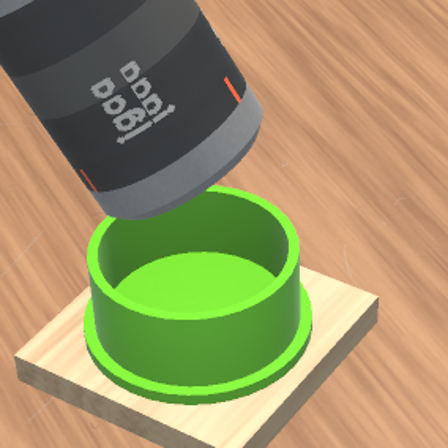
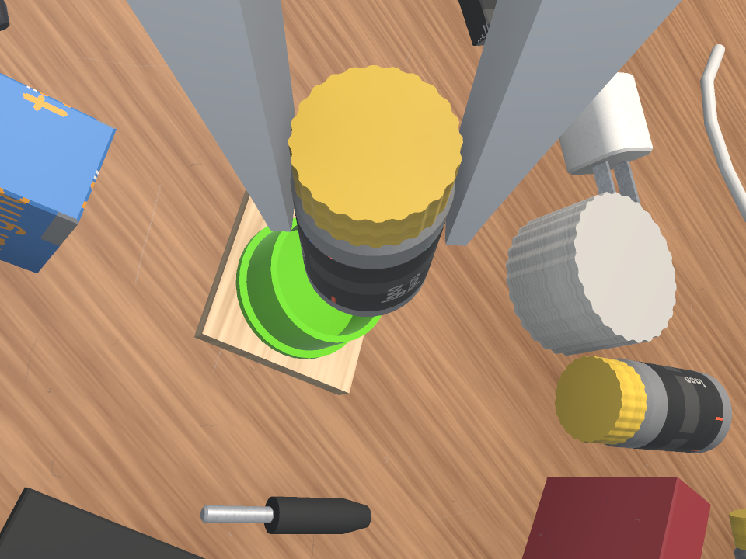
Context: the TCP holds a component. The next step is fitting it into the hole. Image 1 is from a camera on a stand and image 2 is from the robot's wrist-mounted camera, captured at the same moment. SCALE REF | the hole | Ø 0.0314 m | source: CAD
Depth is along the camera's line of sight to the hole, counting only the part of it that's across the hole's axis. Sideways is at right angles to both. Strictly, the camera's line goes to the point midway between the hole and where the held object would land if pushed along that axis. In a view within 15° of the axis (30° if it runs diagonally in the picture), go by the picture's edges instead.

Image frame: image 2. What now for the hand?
Swing the component's back end 16° toward the bottom of the picture and 27° away from the viewer, pivoting on its leading end. Then guide it straight in.
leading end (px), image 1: [188, 168]
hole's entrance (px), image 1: [193, 249]
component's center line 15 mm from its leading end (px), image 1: [136, 90]
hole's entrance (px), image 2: [332, 275]
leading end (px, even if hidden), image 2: [366, 258]
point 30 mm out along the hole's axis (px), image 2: [400, 245]
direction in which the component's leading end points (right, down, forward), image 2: [-0.03, 0.29, 0.96]
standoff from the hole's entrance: 16 mm
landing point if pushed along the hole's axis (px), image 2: [332, 273]
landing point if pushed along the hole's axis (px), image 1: [194, 247]
